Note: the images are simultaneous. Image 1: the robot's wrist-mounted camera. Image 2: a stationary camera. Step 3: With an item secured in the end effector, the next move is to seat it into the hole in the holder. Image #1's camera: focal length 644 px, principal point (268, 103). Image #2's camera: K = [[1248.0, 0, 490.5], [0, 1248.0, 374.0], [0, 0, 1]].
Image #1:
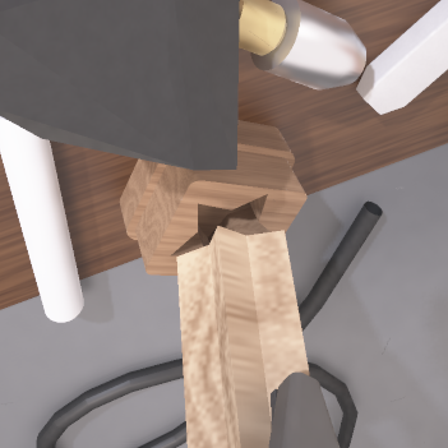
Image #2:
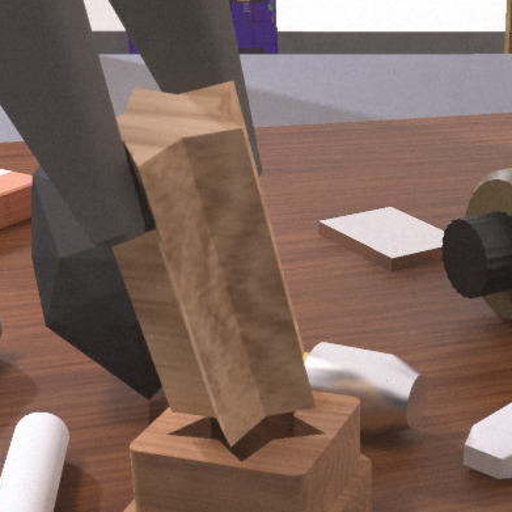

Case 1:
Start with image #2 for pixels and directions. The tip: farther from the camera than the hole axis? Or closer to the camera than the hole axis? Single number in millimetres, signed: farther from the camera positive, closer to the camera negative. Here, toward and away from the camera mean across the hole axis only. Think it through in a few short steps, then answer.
Image #2: tip at (248, 393), hole at (249, 422)
Image #1: tip at (235, 251), hole at (227, 233)
Let g be the gap along the axis, d the offset away from image #2's camera, and s the offset to the right in image #2
s ≈ 0.1 mm
In image #2 it looks 4.8 mm out along the axis: 0.89 g + 0.46 d = 4.8
In image #1 it looks 4.2 mm out along the axis: 0.78 g - 0.6 d + 0.16 s = 4.2
Solving: g = 5.4 mm, d = 0.0 mm
Final answer: 0.0
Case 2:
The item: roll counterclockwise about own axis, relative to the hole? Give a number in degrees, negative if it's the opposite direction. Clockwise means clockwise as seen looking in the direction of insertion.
-9
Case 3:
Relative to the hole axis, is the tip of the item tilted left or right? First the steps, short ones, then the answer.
Tip at (248, 393)
50 mm back along its center line: (168, 131)
If it were straight, that would be at (233, 98)
The difference has a component of 65.8 px left
At about 6.95 px/mm, that's 65.8 / 6.95 = 9.5 mm
Its tail end leans asin(9.5 / 50) = 11° that way, so its tip points right
Final answer: right
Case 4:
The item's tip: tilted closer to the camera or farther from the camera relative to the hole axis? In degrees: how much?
farther, 13°
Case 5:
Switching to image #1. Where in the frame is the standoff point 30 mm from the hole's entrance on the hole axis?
(272, 345)
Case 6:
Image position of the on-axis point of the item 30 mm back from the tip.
(251, 390)
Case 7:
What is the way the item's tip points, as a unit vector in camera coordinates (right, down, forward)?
[-0.14, -0.77, 0.63]
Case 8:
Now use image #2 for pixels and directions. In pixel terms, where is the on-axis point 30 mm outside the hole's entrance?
(241, 256)
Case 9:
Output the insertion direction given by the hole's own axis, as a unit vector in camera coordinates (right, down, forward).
[-0.04, 0.90, 0.43]
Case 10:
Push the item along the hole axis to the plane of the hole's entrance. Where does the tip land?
(250, 422)
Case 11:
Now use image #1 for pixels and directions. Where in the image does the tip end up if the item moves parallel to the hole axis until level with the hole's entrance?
(228, 233)
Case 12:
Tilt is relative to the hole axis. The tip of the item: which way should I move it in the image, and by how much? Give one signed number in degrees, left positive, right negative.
14°
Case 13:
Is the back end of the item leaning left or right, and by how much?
Left, 14°
